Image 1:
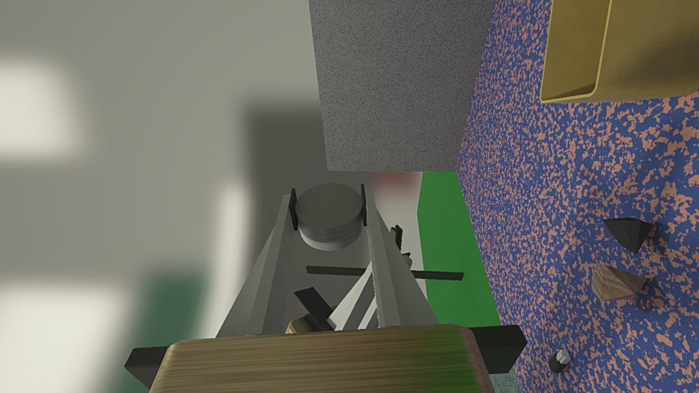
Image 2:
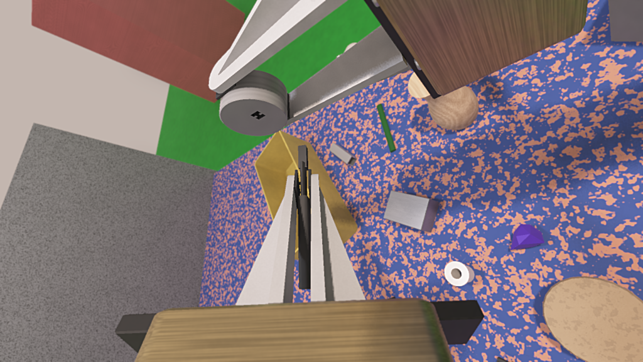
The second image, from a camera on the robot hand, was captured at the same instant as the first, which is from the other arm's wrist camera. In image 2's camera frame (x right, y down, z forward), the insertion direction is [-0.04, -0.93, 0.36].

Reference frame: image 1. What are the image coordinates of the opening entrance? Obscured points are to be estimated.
(329, 232)

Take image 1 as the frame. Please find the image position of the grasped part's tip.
(396, 228)

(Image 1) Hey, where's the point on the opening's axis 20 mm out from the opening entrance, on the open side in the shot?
(333, 256)

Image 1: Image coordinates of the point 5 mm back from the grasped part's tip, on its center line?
(395, 235)

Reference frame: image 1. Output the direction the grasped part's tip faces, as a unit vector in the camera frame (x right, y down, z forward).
[-0.04, -0.77, -0.64]

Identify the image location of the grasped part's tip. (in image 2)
(302, 147)

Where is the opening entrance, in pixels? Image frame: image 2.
(258, 115)

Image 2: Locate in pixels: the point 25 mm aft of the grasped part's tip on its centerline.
(303, 187)

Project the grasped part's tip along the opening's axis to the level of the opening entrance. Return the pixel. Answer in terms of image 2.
(302, 142)

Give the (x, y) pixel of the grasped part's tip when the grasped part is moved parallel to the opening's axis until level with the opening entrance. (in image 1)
(396, 224)

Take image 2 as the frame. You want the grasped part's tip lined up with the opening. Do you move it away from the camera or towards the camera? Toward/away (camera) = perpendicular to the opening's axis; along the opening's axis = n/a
towards

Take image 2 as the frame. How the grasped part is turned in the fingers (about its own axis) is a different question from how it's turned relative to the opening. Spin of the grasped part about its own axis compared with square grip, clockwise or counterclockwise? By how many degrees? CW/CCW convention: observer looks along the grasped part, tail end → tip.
Hard to tell from this view: somewhere between 14 degrees clockwise and 15 degrees counterclockwise. A closer look or another angle would help.

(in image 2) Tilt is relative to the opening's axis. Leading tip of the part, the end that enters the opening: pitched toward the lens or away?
Away

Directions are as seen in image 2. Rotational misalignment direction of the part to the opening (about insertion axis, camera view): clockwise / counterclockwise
clockwise

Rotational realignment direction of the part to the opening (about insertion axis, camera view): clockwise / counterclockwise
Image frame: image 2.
counterclockwise

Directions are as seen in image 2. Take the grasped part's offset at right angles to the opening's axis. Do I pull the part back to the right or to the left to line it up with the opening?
left

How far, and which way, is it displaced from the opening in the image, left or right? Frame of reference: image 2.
23.3 mm right

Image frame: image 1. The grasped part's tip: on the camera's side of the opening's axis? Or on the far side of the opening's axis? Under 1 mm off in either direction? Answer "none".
far side

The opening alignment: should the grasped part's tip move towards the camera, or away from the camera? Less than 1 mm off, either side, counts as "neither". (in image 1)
towards
